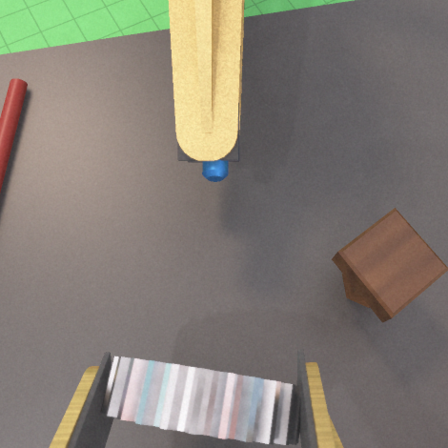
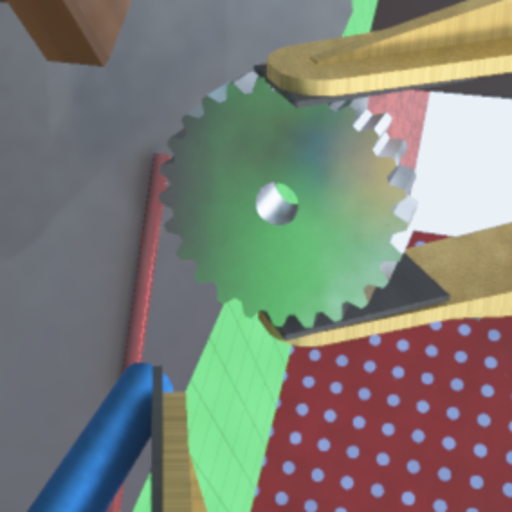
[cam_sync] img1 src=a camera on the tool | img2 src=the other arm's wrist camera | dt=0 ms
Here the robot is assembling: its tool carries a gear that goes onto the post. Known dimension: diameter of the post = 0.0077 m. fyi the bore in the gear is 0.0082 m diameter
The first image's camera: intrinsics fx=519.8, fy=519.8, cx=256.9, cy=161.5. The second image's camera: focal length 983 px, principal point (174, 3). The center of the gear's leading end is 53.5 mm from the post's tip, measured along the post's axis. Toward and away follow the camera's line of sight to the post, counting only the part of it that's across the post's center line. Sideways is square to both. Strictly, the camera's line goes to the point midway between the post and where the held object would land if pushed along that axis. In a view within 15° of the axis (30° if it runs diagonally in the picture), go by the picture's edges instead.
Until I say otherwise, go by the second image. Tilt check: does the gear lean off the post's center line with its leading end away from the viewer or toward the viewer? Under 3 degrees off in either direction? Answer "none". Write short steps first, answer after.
Leading end at (277, 204)
10 mm back along its center line: (291, 187)
If it were straight, that would be at (292, 180)
The difference has a component of 6.4 px away from the viewer
At about 4.36 px/mm, that's 6.4 / 4.36 = 1.5 mm
Its back end leans asin(1.5 / 10) = 9° that way, so its leading end points toward the viewer
So: Toward
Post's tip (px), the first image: (215, 178)
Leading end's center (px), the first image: (209, 372)
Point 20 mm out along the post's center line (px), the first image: (213, 244)
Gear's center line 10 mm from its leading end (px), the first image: (201, 415)
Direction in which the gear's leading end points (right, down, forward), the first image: [0.15, -0.90, 0.40]
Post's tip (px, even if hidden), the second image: (152, 379)
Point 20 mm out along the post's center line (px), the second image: (203, 299)
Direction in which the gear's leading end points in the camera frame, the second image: [-0.38, 0.13, -0.92]
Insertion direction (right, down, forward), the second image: [-0.38, 0.29, -0.88]
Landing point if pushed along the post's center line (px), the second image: (164, 385)
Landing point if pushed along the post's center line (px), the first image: (213, 176)
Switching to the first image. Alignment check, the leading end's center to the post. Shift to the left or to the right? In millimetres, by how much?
Right, 0.6 mm
